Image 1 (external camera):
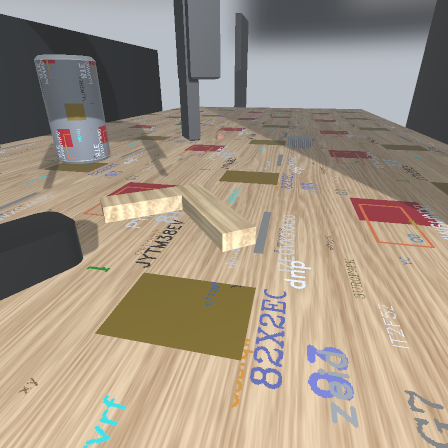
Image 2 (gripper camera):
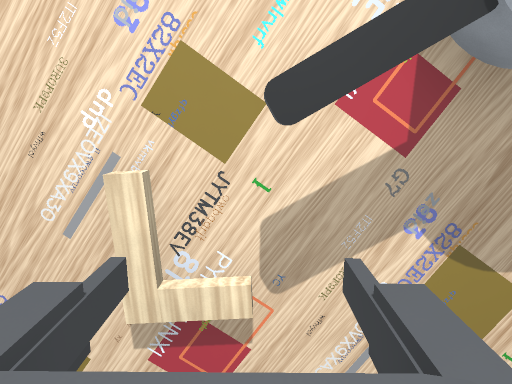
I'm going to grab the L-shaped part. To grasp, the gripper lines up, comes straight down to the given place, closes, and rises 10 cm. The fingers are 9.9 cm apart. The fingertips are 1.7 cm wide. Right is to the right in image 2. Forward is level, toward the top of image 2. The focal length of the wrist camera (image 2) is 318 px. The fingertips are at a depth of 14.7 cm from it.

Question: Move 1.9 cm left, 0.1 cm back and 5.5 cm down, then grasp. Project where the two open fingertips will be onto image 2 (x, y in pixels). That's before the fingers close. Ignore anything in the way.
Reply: (132, 235) and (289, 236)

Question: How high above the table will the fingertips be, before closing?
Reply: 0.7 cm

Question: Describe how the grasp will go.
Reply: A finger hits the L-shaped part on the way in.

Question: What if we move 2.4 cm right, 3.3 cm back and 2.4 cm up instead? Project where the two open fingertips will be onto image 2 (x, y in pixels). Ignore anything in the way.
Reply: (170, 376) and (414, 378)

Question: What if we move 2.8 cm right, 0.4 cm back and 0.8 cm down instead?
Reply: (193, 273) and (396, 274)
